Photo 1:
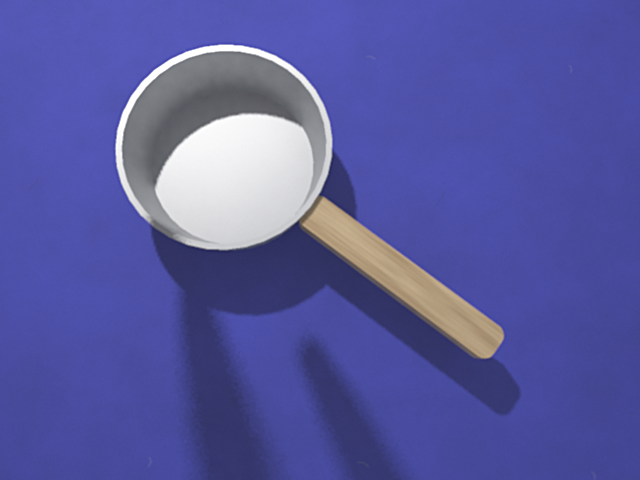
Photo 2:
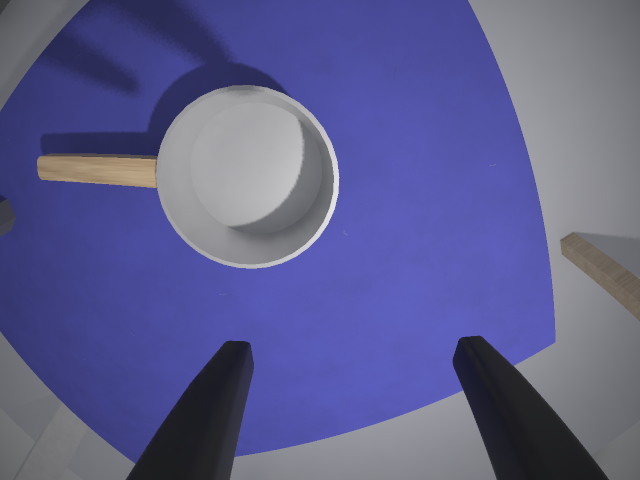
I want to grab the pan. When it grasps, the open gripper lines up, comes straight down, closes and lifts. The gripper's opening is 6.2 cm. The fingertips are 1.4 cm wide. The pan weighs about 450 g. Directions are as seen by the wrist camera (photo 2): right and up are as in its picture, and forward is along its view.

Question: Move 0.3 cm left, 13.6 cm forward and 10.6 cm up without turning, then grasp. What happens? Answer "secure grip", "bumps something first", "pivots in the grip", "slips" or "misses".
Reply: pivots in the grip
